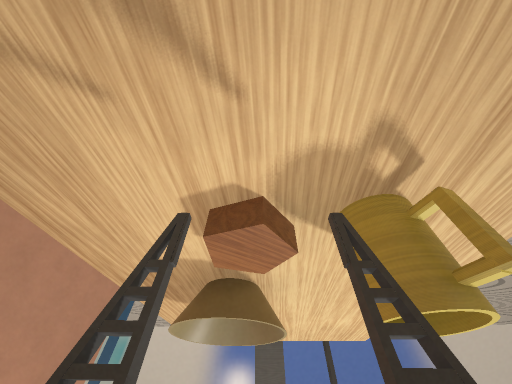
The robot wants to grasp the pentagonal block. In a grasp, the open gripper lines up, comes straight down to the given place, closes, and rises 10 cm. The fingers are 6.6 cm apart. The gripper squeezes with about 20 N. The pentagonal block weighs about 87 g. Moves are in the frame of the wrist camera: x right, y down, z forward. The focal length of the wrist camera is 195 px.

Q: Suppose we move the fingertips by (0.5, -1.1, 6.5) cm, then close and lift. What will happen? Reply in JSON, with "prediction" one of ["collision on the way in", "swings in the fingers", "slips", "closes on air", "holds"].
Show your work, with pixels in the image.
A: Open fingertips: (224, 192) and (305, 192)
Their height above the table: 0.6 cm
Way in: clear.
Between the pads: nothing. They close 0.8 cm to the side of it.
Answer: {"prediction": "closes on air"}
